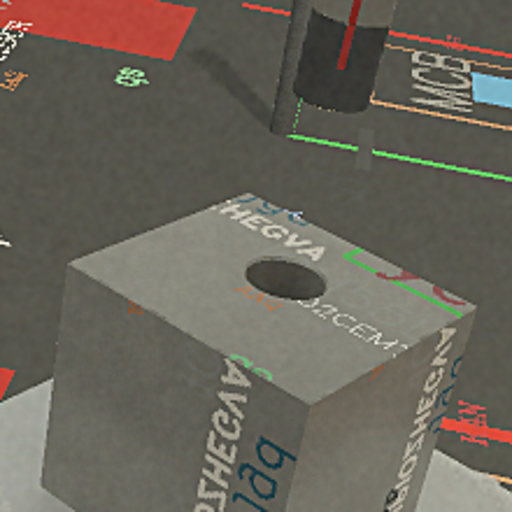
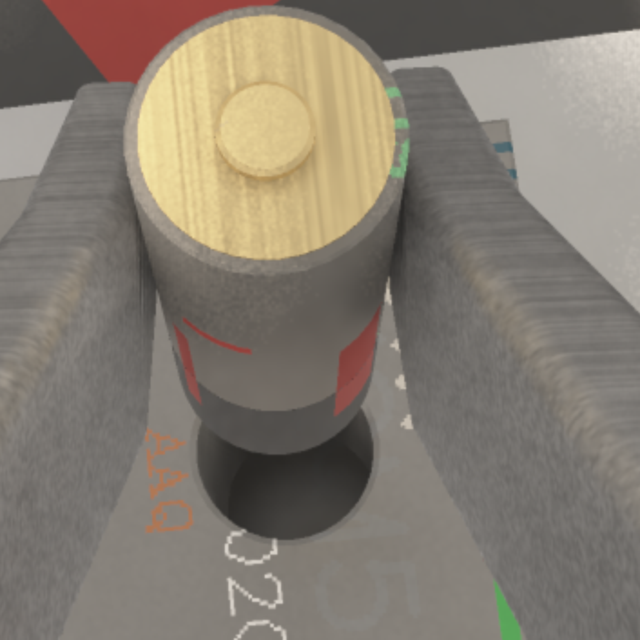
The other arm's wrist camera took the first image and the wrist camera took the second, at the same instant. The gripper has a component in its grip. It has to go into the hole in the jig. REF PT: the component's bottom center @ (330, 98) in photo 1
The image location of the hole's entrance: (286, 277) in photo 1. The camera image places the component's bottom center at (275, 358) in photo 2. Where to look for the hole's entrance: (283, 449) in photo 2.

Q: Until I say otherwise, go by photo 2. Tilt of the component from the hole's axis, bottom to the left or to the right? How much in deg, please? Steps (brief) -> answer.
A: Bottom at (275, 358)
50 mm back along its center line: (265, 134)
If it were straight, that would be at (213, 139)
The difference has a component of 52.3 px to the right
At about 19.98 px/mm, that's 52.3 / 19.98 = 2.6 mm
Its rear end leans asin(2.6 / 50) = 3° that way, so its bottom points to the left
=> left, 3°
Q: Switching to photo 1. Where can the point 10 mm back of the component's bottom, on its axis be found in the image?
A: (343, 46)
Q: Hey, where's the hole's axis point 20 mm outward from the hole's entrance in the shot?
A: (306, 185)
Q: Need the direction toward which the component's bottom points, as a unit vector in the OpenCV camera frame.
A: [-0.17, 0.86, 0.48]
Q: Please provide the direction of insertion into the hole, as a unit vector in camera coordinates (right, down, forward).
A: [-0.13, 0.85, 0.51]
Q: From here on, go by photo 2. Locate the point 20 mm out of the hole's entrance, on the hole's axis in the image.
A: (269, 405)
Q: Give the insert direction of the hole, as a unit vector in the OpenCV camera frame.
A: [0.15, 0.31, 0.94]
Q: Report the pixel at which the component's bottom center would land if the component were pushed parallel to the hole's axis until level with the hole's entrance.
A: (301, 448)
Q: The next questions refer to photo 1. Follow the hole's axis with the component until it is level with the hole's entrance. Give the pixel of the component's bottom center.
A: (291, 275)
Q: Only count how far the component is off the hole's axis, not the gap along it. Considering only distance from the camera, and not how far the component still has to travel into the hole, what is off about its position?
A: It is too far from the camera
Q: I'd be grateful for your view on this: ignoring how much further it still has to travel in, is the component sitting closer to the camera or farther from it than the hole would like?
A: farther
